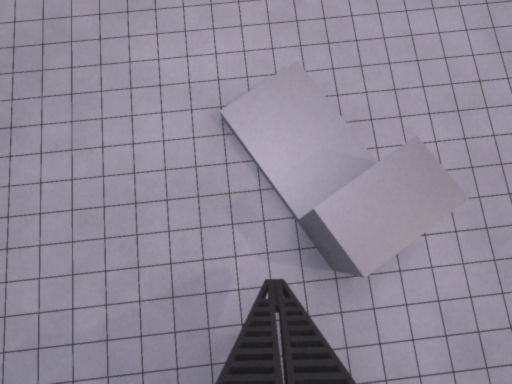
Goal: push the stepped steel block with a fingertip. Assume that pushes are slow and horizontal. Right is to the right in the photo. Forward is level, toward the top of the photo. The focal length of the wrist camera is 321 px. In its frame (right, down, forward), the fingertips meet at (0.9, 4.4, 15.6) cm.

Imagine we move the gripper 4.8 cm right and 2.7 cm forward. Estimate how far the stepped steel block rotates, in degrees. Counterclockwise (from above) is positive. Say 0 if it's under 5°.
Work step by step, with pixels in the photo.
The push goes from (274, 283) to (369, 227).
In the photo, it goes mostly right.
The center of mass is at (345, 187). Projected to the push's height, it's at (353, 182).
The push's line passes below the center of mass.
Pushing right, below the center of mass, turns it counterclockwise.
Answer: 19

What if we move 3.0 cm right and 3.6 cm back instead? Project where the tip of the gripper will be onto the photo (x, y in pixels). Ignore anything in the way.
(338, 362)

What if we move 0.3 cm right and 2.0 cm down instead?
(278, 279)

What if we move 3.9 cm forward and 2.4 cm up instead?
(276, 196)

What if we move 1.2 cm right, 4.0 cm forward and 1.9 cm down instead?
(291, 206)

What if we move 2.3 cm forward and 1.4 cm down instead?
(272, 237)
